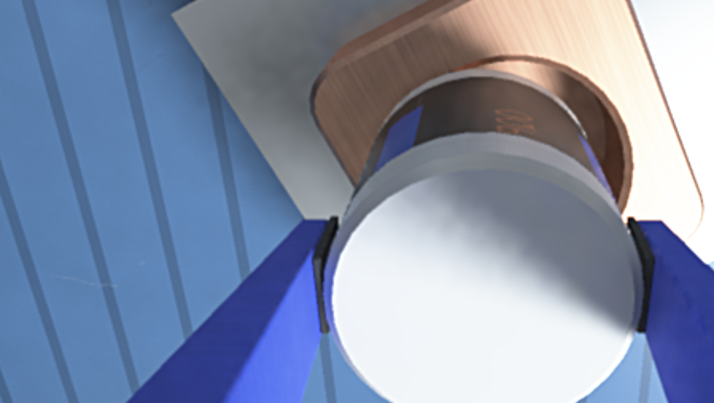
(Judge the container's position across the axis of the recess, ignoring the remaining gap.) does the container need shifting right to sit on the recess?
yes
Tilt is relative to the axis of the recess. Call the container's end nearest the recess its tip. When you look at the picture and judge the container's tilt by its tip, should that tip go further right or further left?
The tip should go further left.
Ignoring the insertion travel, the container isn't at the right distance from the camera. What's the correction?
Move it farther from the camera.
